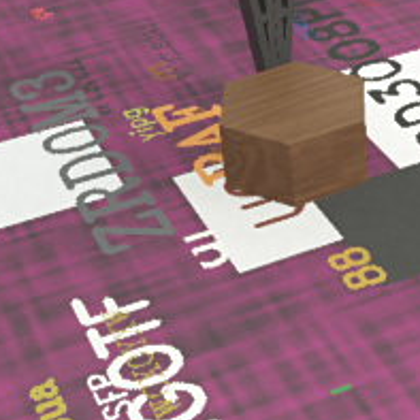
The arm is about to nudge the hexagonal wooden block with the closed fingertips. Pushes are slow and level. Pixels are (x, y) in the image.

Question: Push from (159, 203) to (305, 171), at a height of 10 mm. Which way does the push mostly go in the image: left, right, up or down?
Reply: right

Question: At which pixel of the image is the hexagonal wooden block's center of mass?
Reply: (295, 131)

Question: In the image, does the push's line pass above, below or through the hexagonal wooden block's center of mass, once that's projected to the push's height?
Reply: Below it

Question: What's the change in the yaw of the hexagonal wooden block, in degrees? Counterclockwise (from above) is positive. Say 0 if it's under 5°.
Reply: 28
